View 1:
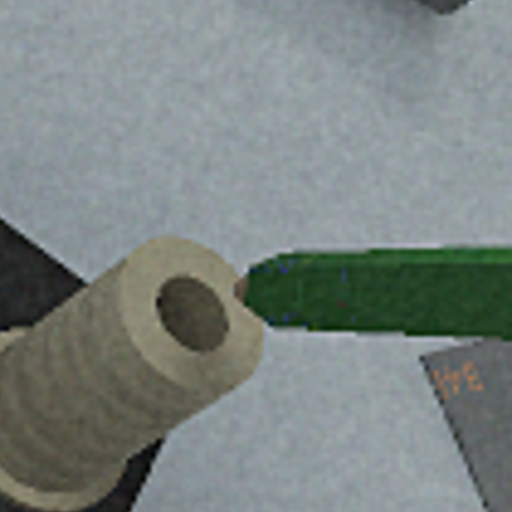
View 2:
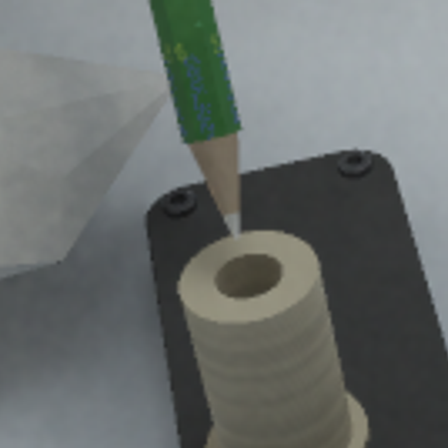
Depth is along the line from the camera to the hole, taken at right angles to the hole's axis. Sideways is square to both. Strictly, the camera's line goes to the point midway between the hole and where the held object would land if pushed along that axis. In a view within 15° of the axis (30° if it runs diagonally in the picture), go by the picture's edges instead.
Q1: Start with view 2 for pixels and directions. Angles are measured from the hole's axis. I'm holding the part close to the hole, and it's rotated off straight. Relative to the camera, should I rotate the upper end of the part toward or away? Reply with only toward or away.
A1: toward
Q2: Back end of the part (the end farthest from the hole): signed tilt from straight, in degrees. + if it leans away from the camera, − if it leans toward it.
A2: 31°
